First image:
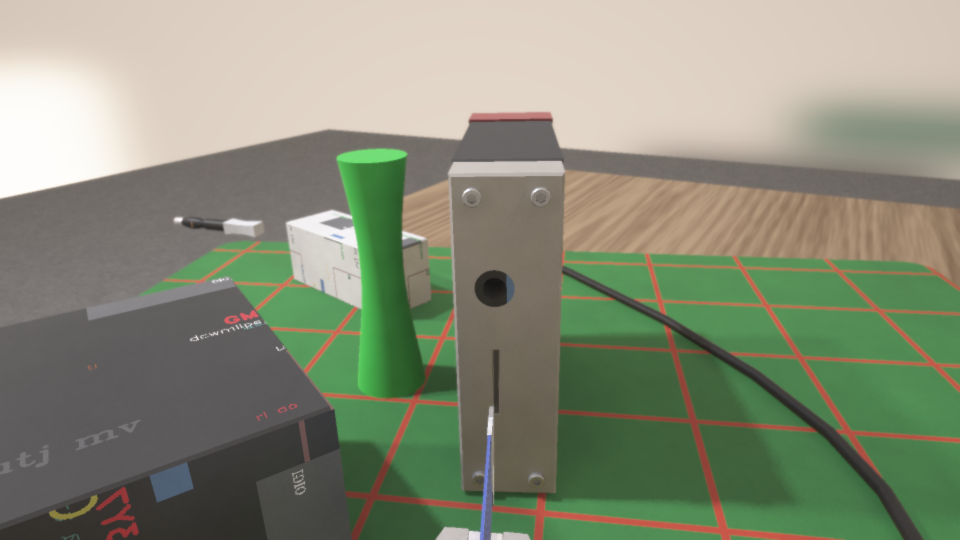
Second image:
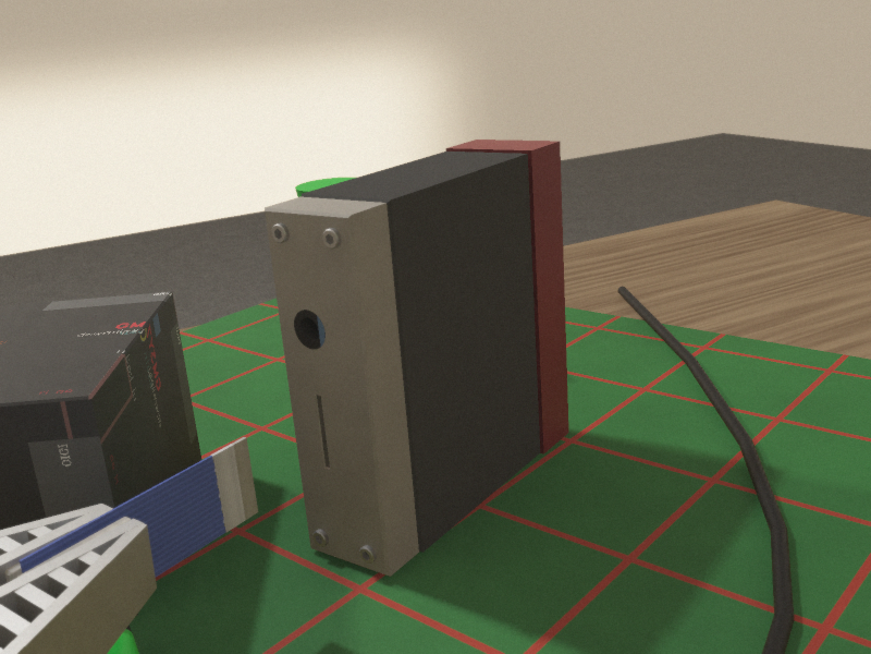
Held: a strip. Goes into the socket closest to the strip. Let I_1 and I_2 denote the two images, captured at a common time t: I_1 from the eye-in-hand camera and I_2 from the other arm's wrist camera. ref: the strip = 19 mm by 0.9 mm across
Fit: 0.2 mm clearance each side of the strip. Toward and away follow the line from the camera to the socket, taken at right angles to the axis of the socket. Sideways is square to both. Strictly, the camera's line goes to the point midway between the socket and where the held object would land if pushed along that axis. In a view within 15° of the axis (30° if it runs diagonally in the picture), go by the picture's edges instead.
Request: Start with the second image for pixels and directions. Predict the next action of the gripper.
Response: It's lined up and straight, so push it straight in.
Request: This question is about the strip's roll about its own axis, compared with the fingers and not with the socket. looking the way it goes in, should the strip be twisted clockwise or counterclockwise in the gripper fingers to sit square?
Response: clockwise
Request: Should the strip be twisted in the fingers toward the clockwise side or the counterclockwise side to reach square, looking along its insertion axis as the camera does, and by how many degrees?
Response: the clockwise side, 4.0 degrees
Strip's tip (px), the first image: (492, 442)
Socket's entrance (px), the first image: (495, 382)
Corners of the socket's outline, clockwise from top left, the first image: (492, 350), (498, 350), (499, 414), (493, 414)
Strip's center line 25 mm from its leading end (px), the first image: (486, 526)
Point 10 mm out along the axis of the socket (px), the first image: (494, 404)
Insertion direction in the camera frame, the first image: [0.06, -0.37, 0.93]
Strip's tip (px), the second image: (251, 474)
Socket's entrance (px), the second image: (322, 432)
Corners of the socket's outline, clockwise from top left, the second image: (315, 395), (320, 396), (329, 468), (324, 467)
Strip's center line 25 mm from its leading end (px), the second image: (164, 526)
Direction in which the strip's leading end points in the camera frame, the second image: [0.57, -0.31, 0.76]
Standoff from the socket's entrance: 2.5 cm
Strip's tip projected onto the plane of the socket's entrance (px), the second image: (322, 432)
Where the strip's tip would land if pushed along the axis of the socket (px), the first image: (496, 382)
